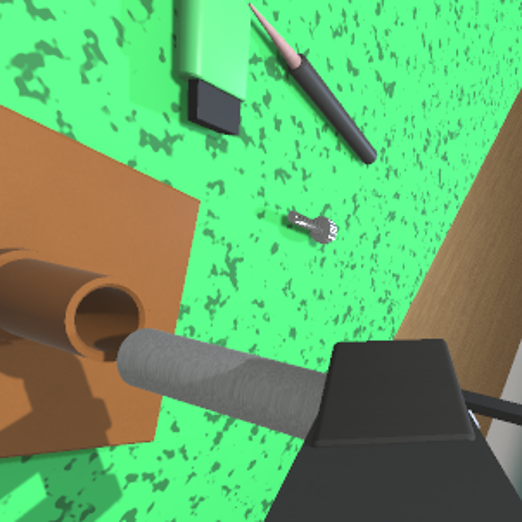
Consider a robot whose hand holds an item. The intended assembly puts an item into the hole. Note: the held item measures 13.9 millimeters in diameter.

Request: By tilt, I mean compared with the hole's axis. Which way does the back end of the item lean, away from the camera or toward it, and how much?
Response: Away from the camera, 2.9 degrees.
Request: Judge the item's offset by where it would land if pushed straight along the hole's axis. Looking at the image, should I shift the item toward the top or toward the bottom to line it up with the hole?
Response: Shift it toward the top of the image.
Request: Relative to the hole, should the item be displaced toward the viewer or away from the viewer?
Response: Toward the viewer
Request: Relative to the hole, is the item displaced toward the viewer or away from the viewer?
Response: Away from the viewer
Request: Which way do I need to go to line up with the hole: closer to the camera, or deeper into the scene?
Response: Closer to the camera.
